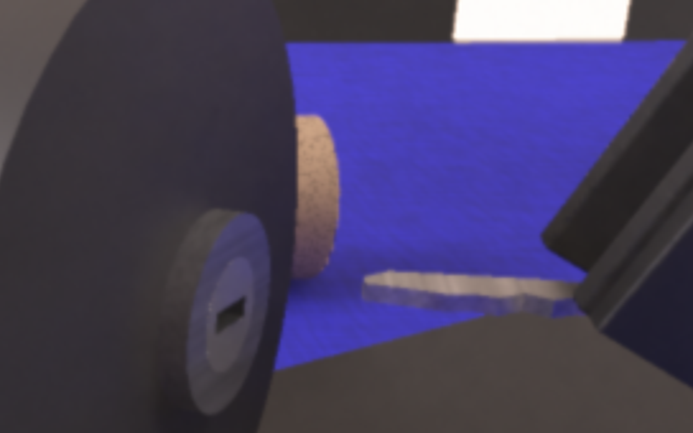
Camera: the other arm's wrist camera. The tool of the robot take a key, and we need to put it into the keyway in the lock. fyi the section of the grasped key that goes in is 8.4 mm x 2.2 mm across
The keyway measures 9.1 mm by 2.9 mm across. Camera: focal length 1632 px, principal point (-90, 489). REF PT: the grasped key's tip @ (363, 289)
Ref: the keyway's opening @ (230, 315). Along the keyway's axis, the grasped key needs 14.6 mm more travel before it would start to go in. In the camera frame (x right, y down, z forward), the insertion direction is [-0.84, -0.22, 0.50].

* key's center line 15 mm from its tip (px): (493, 296)
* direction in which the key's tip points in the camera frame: [-0.98, -0.08, 0.18]
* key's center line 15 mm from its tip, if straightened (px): (489, 309)
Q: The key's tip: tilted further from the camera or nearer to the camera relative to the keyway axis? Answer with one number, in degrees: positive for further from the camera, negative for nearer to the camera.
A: -20.8
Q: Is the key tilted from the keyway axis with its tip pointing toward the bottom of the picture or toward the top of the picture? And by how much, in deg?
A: 6.6° down
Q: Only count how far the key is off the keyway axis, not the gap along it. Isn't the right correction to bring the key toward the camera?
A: Yes
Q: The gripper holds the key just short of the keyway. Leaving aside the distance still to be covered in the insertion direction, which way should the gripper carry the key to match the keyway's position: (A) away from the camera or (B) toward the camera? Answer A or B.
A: B
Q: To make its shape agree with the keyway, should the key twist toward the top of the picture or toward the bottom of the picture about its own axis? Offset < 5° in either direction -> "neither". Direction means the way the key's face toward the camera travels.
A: neither
